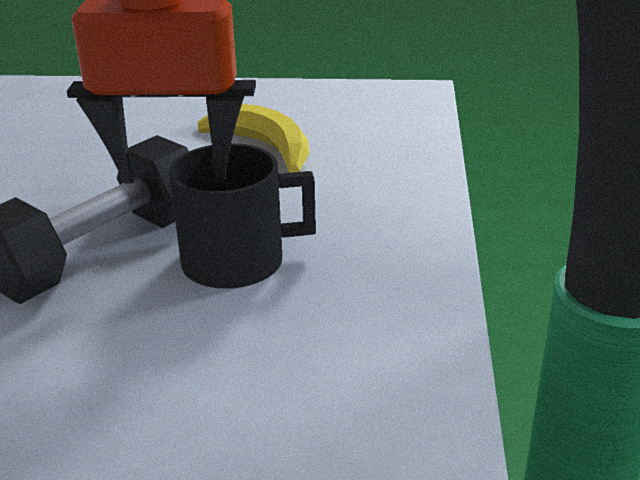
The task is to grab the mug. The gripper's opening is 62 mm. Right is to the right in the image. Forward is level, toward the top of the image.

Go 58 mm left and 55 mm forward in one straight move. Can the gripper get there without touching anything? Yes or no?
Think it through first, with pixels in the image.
Path of the gripper's tip: (173, 181) to (113, 151)
Height above the table: 71 mm to 71 mm
After 30 mm, a finger hits the mug at (190, 152).
Answer: No
